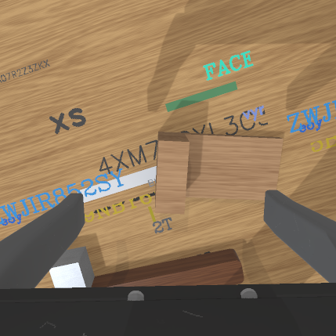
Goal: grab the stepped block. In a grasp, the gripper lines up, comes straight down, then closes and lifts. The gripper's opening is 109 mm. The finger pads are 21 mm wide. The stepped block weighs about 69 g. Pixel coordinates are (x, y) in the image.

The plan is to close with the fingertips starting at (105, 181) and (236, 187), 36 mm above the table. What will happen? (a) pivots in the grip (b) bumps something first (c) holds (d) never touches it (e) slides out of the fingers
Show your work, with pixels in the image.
Way in: clear.
The fingers overlap it by 12 mm from their tips.
Width at the pads: 23 mm
Once gripped, the pads press on it head-on.
Weight: about 69 g
Center of mass: (196, 168), 25 mm horizontally from the middle of where it's gripped
The pads can hold that.
Answer: c
